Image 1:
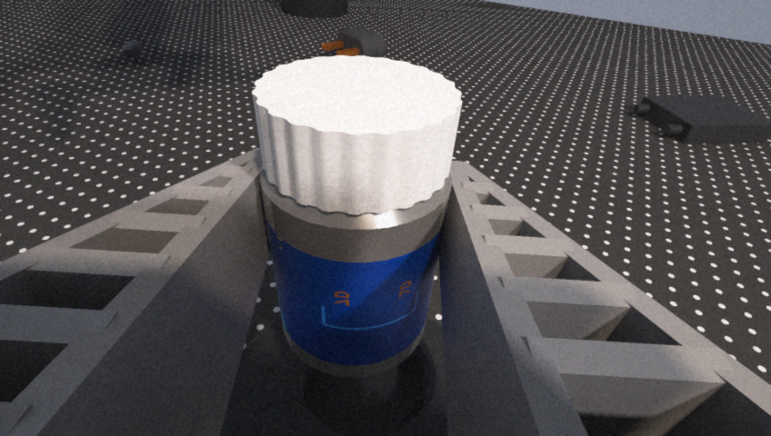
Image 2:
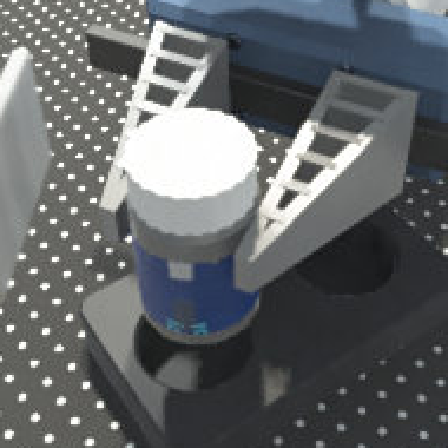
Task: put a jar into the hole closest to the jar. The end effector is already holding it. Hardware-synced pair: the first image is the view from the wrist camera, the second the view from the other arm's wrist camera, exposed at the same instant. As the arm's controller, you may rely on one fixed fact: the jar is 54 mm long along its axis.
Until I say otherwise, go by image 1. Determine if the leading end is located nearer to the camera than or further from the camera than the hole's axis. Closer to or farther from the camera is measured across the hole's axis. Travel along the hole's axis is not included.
Further
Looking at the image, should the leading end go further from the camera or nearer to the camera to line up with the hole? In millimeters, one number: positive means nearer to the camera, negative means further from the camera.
0.7
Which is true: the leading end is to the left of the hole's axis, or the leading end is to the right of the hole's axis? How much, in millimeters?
Left, 3.1 mm
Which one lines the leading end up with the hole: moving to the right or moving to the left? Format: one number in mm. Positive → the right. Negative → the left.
3.1
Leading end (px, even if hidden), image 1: x=354, y=317
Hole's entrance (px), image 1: x=365, y=368
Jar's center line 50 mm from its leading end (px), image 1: x=358, y=111
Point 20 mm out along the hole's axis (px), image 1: x=368, y=319
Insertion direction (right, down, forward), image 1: [-0.06, 0.78, 0.62]
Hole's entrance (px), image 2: x=195, y=336
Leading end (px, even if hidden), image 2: x=201, y=299
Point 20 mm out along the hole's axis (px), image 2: x=192, y=292
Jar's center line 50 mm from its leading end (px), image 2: x=191, y=163
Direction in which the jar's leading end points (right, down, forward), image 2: [0.00, 0.76, 0.66]
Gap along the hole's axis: 19.5 mm
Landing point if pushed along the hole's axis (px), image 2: x=204, y=341
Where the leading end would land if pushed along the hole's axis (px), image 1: x=353, y=365
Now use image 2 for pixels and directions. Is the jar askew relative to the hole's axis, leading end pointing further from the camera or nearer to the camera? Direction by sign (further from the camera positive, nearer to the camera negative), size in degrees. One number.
0.0
